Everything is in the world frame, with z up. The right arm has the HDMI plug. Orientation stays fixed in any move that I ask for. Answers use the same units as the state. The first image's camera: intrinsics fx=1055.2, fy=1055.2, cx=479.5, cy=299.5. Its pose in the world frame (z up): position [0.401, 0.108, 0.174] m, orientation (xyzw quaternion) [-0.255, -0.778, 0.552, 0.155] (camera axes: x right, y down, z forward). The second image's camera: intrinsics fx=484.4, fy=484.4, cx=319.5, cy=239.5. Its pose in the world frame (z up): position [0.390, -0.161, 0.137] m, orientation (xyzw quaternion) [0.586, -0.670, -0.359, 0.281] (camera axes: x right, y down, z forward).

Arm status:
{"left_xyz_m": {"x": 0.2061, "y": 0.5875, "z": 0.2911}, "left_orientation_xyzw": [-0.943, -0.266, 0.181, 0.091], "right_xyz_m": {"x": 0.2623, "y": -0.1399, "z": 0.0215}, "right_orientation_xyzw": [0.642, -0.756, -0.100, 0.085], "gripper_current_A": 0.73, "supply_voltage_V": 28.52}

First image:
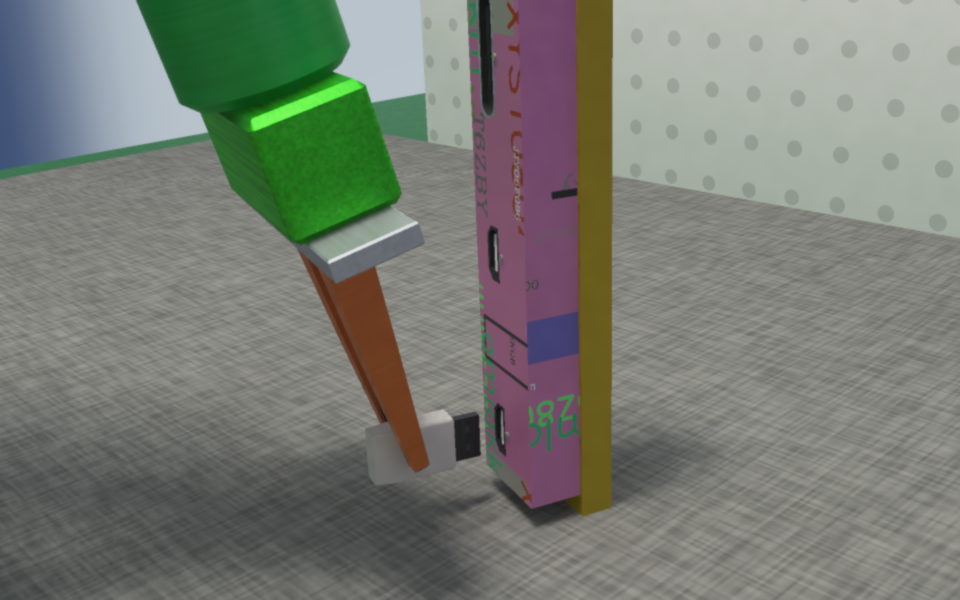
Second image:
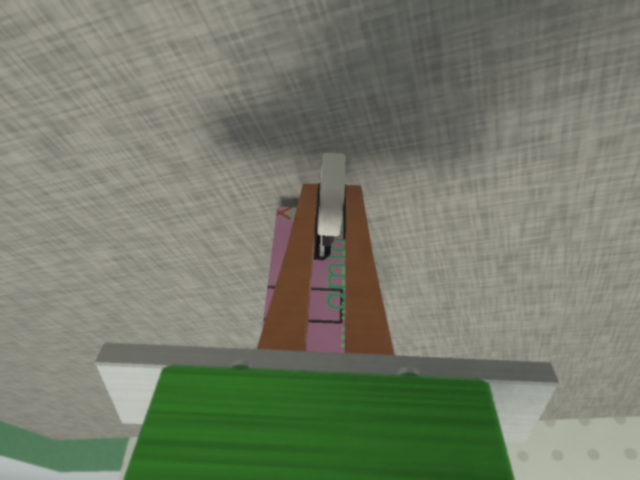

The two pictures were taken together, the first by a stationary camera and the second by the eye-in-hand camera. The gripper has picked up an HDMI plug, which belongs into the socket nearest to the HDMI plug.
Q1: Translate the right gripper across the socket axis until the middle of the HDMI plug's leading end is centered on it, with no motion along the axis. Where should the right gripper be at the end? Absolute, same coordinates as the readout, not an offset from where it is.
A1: {"x": 0.2626, "y": -0.1378, "z": 0.0222}

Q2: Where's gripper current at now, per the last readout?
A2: 0.73 A
